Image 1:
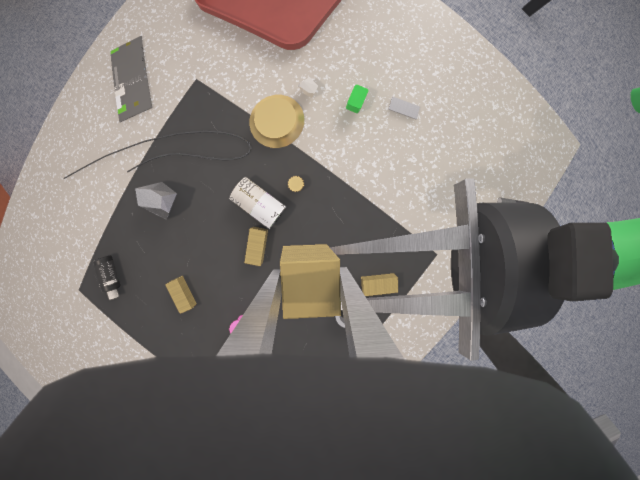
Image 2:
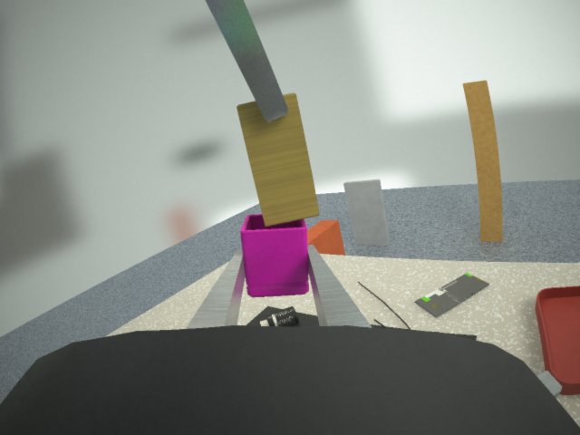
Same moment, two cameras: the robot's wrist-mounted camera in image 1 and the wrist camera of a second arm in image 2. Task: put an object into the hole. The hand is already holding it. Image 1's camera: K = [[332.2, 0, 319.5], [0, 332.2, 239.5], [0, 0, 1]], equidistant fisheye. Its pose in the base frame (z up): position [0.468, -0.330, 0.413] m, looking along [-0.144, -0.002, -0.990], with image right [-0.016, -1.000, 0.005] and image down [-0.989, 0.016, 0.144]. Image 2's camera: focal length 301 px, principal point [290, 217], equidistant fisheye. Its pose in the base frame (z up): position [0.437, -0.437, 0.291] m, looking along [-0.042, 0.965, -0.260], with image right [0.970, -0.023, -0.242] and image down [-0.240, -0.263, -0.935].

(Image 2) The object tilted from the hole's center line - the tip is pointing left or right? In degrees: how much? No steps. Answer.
Right, 9°

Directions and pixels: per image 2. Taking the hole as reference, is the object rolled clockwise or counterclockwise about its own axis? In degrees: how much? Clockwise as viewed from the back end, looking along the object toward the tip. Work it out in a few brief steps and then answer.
Across its tip, its midline runs from [267, 218] to [314, 207]
Matched to the hole, that would run from [267, 218] to [314, 207]
So it's rolled about 0°
So: 0°

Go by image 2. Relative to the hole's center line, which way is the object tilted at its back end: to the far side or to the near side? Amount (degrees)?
Near side, 4°
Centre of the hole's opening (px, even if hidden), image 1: [309, 280]
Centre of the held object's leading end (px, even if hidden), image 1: [305, 266]
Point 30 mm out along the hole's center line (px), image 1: [306, 286]
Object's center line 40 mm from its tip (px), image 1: [310, 287]
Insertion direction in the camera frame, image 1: [0.00, 0.05, 1.00]
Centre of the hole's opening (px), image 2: [273, 220]
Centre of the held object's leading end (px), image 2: [291, 212]
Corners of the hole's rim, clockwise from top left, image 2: [249, 215], [298, 212], [302, 226], [244, 230]
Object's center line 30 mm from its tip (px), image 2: [274, 136]
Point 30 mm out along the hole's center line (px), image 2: [268, 142]
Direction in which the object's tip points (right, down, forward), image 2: [0.20, 0.92, 0.34]
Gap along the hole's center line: 2.3 mm
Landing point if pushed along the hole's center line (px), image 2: [291, 218]
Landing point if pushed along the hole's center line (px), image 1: [305, 266]

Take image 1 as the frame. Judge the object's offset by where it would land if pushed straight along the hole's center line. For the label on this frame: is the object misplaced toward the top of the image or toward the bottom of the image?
Top

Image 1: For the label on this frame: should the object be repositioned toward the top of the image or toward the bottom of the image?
Bottom
